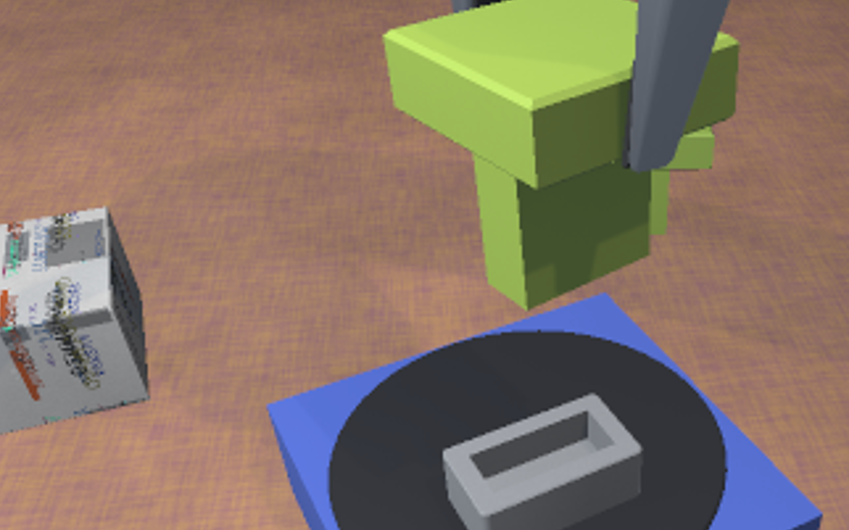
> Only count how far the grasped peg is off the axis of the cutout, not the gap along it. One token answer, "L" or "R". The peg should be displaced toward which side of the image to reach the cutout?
L
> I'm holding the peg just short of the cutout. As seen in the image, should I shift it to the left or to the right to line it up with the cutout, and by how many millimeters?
To the left, 7 mm
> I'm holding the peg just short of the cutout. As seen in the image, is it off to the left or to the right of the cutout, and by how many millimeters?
To the right, 7 mm
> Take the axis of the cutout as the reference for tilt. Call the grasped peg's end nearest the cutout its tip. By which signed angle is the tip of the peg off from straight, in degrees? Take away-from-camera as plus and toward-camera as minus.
-3°
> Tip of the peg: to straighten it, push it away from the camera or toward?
Away
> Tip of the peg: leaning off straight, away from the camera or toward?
Toward
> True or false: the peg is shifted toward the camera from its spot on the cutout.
False
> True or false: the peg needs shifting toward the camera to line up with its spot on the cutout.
True
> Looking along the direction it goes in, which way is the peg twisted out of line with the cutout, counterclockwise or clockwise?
It's twisted 9° counterclockwise out of line.
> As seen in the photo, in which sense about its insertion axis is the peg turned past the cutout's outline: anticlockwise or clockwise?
anticlockwise
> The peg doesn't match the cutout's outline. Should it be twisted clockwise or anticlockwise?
clockwise
